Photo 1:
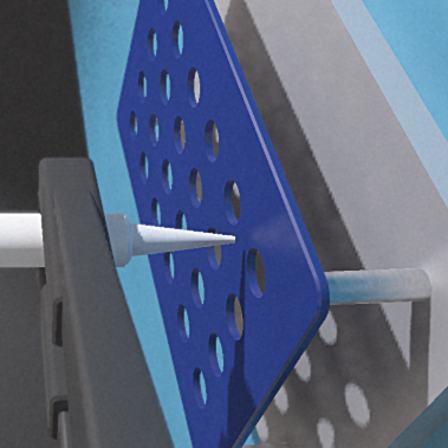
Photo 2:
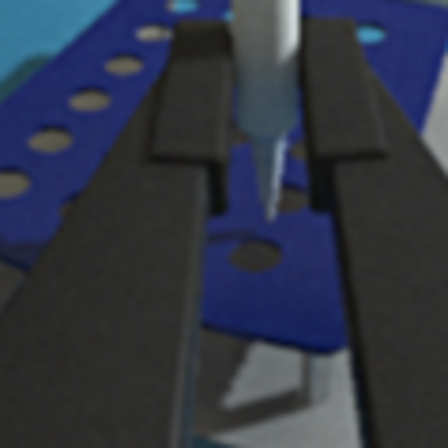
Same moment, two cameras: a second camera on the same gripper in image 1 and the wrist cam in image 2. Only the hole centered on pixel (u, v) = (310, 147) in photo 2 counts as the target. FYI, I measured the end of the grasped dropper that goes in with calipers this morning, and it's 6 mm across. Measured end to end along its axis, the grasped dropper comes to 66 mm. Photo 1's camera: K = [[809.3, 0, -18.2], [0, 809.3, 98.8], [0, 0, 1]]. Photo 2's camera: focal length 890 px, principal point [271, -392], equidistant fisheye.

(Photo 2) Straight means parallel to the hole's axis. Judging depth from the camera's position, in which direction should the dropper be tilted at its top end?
Toward the camera's position

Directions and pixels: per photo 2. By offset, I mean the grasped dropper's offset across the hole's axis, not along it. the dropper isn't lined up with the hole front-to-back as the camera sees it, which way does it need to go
back, away from the camera

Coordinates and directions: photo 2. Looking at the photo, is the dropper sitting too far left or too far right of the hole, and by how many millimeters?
Too far left, 6.9 mm

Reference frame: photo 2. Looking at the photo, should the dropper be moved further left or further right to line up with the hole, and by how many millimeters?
Further right, 6.9 mm
